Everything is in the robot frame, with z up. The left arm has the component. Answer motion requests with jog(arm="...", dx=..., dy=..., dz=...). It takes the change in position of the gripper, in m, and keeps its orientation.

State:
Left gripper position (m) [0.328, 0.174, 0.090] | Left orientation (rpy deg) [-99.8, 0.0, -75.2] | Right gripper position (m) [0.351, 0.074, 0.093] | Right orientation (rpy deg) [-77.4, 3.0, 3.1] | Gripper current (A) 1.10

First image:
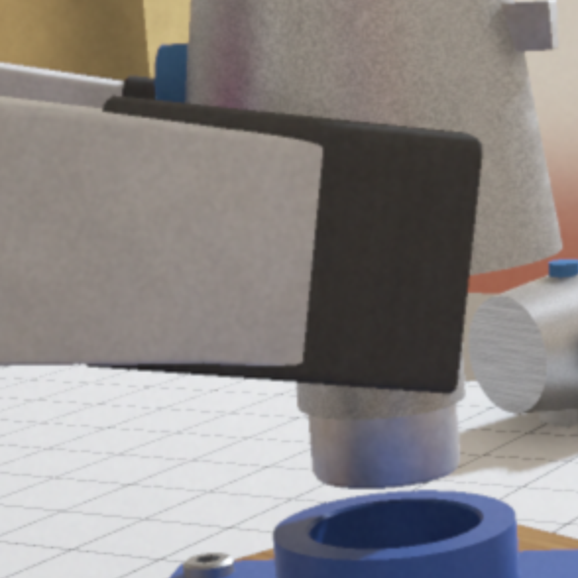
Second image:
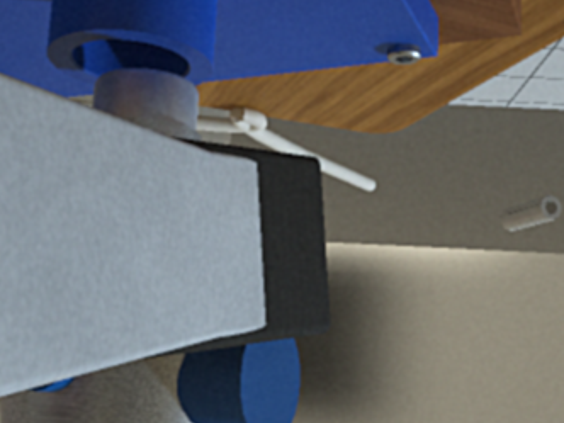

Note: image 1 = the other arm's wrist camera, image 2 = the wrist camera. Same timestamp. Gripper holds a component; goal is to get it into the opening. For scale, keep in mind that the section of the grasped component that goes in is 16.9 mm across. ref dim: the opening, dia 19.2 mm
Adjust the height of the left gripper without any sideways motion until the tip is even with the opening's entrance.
jog(arm="left", dx=0.000, dy=0.000, dz=-0.005)
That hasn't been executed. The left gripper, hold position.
jog(arm="left", dx=0.000, dy=0.000, dz=0.000)
